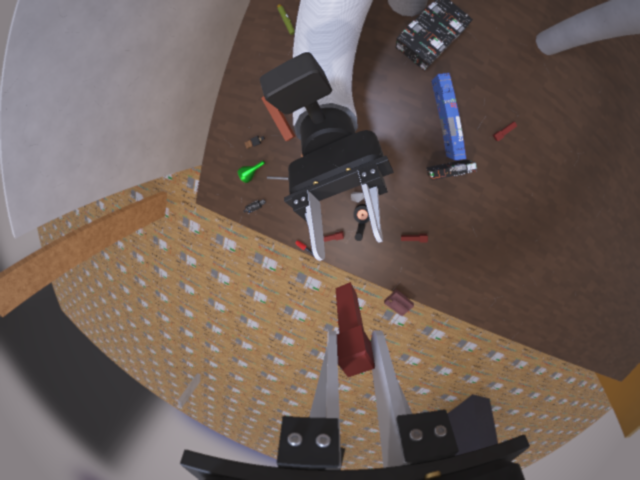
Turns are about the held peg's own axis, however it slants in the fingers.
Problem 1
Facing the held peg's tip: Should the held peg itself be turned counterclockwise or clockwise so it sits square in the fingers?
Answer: Counterclockwise
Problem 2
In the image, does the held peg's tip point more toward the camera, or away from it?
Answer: Away
